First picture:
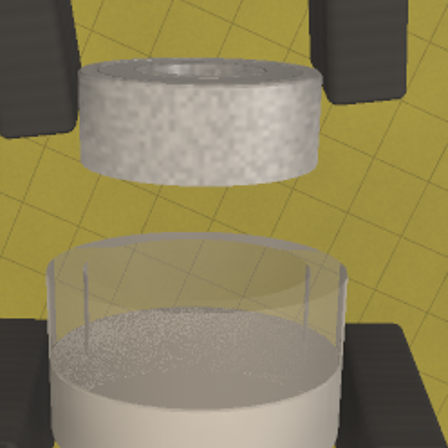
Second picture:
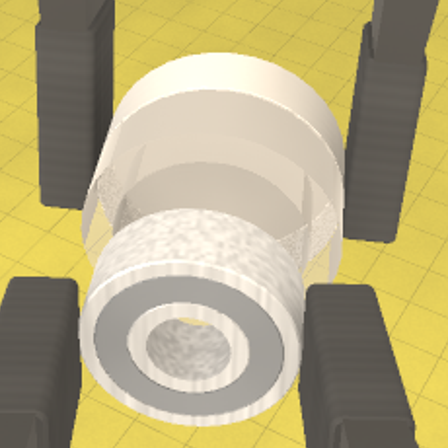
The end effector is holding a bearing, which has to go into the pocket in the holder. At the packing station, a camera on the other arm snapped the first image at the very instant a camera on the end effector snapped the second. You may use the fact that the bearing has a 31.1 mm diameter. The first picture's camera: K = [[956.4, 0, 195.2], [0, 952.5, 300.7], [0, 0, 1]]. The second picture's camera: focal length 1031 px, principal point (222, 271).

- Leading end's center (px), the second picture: (198, 295)
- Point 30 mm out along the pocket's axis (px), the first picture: (199, 46)
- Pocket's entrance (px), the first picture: (196, 266)
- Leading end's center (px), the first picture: (198, 159)
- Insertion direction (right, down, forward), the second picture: [0.10, -0.66, 0.75]
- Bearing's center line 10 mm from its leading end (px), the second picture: (190, 342)
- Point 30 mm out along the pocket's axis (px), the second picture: (185, 382)
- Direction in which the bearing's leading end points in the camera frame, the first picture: [-0.01, 0.94, 0.34]
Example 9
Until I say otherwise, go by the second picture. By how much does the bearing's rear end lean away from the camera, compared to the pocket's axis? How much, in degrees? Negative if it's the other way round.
-2
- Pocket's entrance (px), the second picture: (210, 243)
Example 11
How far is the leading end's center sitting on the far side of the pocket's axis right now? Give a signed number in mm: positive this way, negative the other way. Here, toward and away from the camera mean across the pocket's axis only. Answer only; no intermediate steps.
-3
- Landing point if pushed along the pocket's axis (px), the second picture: (210, 228)
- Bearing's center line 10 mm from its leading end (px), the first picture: (199, 82)
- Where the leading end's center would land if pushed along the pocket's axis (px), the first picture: (197, 272)
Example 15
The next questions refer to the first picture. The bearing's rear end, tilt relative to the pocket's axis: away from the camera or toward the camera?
Toward
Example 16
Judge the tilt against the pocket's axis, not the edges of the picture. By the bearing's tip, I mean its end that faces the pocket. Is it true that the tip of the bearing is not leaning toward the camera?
Yes
